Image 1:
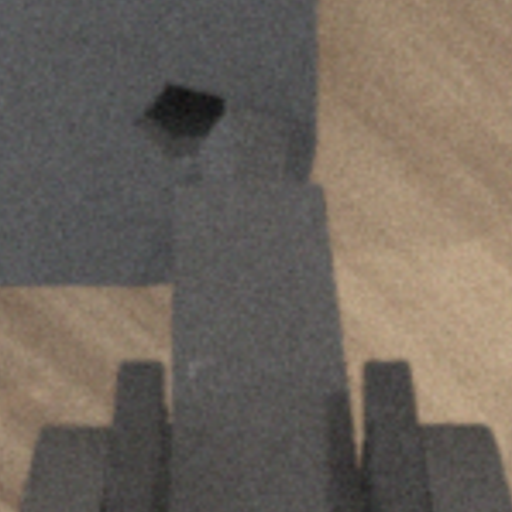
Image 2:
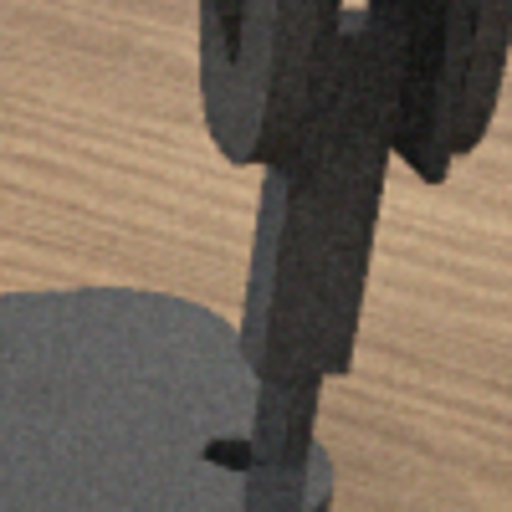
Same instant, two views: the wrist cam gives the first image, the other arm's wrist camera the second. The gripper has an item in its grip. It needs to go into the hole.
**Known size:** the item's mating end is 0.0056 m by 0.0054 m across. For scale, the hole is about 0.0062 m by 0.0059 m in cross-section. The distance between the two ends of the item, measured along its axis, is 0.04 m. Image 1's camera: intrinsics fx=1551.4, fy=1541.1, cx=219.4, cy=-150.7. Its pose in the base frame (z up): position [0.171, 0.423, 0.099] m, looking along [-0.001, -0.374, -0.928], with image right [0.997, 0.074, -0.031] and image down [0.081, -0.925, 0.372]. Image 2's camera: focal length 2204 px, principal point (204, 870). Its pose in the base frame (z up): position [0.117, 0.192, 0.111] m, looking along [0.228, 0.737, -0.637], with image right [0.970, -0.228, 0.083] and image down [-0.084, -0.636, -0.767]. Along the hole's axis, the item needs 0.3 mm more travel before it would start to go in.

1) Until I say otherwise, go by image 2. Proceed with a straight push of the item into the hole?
No. Tilt the item's back end 2° to the left, pivoting on its tip. Shift the item 4.0 mm to the left and 0.6 mm toward the viewer. Then guide it straight in.
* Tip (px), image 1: (245, 140)
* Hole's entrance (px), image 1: (185, 125)
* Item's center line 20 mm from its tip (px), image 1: (255, 341)
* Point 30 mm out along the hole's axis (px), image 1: (154, 455)
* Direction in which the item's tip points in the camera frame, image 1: [-0.01, -0.38, 0.93]
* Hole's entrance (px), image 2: (234, 453)
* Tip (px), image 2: (278, 452)
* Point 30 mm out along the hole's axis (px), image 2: (266, 139)
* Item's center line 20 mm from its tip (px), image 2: (311, 250)
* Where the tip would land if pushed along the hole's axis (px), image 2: (277, 454)
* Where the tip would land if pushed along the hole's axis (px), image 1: (245, 137)
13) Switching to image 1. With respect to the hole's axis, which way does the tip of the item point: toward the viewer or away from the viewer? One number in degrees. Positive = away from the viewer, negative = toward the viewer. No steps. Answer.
0
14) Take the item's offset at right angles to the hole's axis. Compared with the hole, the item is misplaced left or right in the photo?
Right
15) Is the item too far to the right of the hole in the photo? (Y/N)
Y
